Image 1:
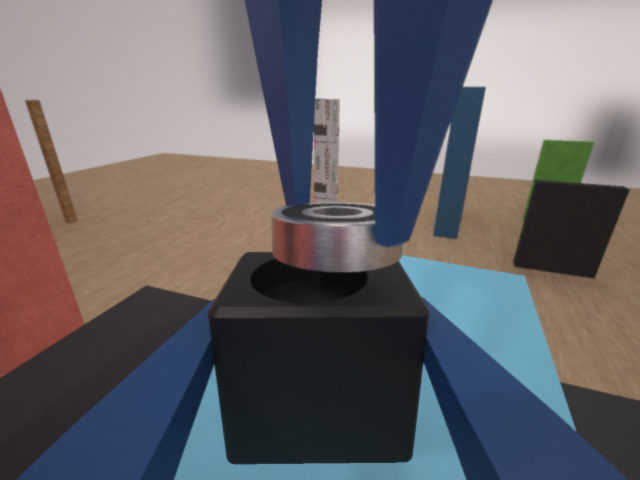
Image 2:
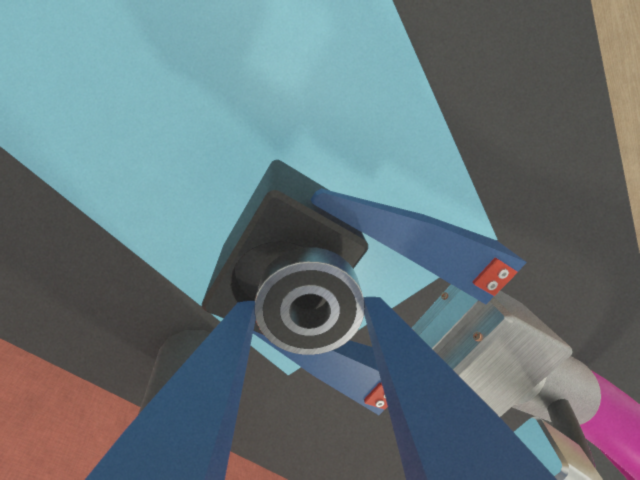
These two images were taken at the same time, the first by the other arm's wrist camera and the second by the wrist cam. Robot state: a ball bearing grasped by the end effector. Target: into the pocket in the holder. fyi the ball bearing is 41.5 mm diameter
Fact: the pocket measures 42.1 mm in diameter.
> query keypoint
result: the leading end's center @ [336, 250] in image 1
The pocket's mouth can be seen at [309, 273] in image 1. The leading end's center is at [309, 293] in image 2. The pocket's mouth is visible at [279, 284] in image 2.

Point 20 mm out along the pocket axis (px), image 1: [308, 220]
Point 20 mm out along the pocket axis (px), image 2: [279, 313]
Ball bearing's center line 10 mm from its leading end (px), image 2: [309, 307]
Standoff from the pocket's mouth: 12 mm
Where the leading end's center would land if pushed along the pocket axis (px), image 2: [307, 277]
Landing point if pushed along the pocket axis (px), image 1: [336, 284]
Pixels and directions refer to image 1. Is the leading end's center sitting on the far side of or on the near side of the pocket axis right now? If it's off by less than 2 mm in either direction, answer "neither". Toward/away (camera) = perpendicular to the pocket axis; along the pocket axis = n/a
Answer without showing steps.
Near side
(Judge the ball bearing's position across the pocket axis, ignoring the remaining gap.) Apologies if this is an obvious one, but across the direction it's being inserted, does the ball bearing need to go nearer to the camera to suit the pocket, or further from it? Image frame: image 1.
further
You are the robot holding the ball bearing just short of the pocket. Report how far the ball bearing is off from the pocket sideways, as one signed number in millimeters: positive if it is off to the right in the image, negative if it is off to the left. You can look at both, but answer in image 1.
+9 mm
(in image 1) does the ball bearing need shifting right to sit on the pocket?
no
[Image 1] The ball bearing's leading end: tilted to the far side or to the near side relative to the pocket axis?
Near side
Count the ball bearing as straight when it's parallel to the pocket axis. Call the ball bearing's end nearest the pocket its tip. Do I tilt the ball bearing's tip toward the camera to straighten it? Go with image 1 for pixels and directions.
No.
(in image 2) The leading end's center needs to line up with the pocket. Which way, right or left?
Left
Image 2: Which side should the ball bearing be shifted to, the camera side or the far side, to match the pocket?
The far side, 3 mm.
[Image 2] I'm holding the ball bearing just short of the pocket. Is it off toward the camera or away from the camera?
It's off toward the camera.
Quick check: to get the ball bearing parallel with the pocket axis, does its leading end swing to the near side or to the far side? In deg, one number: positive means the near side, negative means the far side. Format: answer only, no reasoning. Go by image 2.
3
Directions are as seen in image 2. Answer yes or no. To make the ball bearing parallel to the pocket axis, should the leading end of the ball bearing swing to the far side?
No
